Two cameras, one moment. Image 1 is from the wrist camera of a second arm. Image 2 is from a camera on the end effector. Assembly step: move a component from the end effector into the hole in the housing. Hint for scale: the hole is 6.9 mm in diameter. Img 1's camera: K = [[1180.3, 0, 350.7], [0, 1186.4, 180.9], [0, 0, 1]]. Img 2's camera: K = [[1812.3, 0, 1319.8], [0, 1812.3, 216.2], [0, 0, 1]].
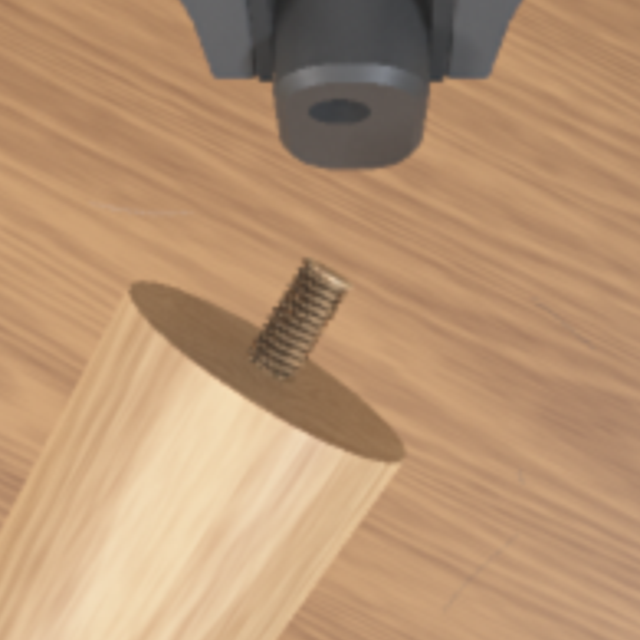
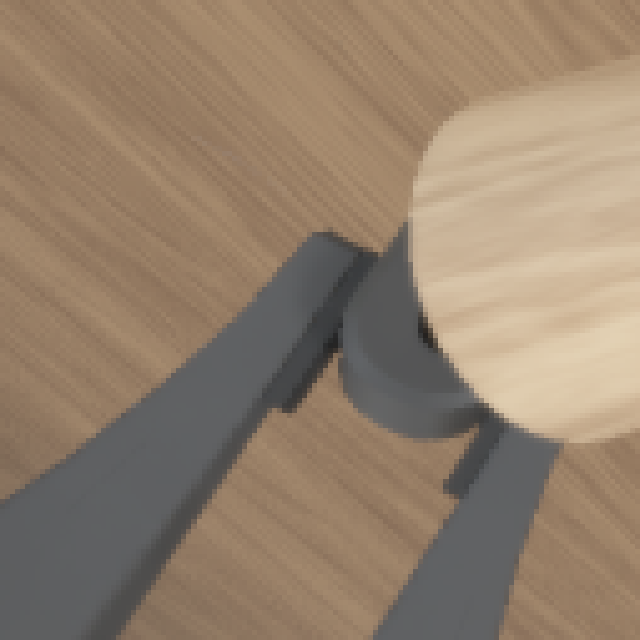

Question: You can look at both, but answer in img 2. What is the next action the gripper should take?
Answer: Swing the component's rear end 37° to the left and 11° nearer to the camera, pivoting on its tip. Shift the component 2 mm further from the camera. Then push it straight in.

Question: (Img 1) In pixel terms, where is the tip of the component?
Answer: (329, 270)

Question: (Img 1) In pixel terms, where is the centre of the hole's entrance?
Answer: (339, 112)

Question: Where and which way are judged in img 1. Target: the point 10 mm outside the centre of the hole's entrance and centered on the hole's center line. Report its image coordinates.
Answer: (339, 200)

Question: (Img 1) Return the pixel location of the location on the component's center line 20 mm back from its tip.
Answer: (226, 437)

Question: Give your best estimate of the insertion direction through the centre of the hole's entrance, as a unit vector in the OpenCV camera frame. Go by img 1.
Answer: [0.00, -0.94, 0.34]

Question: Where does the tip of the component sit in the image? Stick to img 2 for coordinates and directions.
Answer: (467, 293)

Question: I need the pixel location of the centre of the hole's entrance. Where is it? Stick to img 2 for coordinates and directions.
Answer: (455, 323)

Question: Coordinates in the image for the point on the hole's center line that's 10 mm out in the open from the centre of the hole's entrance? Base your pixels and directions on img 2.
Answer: (462, 295)

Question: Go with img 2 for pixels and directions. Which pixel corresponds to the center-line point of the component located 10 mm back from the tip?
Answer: (549, 268)

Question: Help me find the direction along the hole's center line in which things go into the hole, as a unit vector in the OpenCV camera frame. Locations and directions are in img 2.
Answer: [-0.47, 0.31, 0.83]

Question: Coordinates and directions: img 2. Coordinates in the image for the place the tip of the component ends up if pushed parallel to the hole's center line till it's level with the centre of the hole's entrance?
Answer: (453, 343)

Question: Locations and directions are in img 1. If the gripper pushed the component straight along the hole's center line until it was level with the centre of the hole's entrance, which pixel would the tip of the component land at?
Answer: (330, 105)
